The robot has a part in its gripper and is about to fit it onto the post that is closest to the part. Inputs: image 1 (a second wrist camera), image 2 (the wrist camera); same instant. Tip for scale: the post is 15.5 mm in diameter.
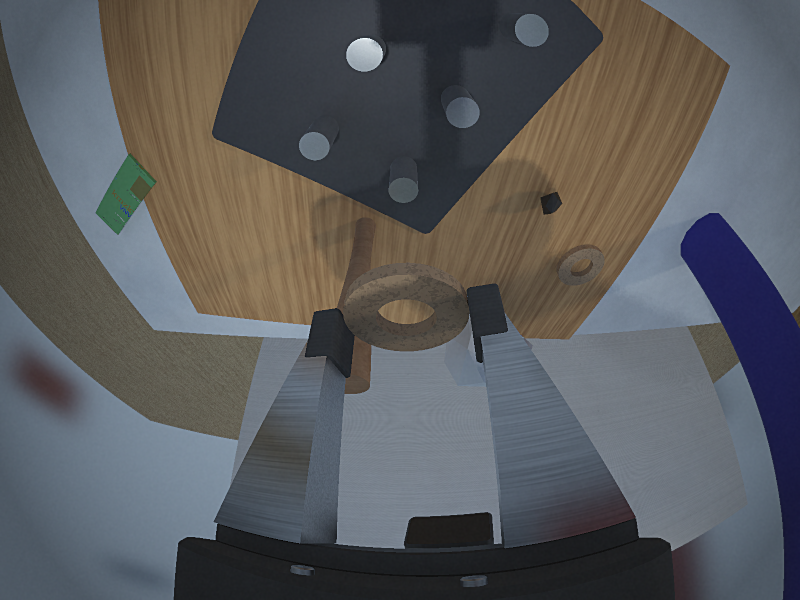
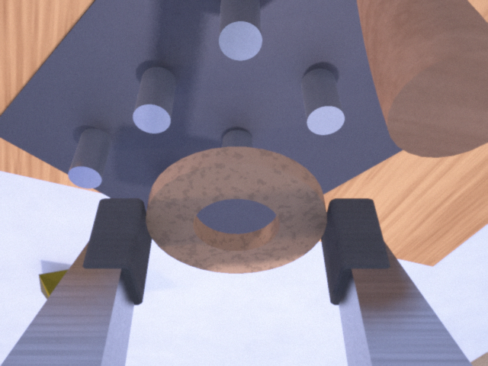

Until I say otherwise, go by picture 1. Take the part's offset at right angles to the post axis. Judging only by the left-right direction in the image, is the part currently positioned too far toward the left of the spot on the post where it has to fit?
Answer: No
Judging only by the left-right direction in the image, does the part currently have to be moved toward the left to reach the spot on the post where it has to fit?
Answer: Yes
